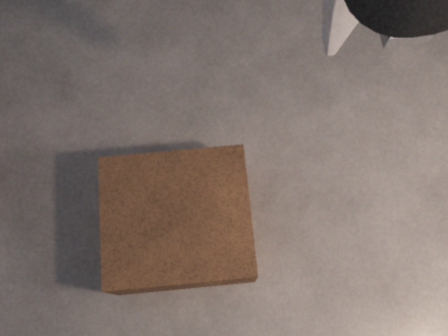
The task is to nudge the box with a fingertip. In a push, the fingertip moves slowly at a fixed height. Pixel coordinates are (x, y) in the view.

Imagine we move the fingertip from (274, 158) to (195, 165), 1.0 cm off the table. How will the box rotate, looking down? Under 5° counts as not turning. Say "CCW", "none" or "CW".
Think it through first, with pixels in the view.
In the view, it goes mostly left.
The center of mass is at (179, 221). Projected to the push's height, it's at (181, 225).
The push's line passes above the center of mass.
Pushing left, above the center of mass, turns it counterclockwise.
Answer: CCW
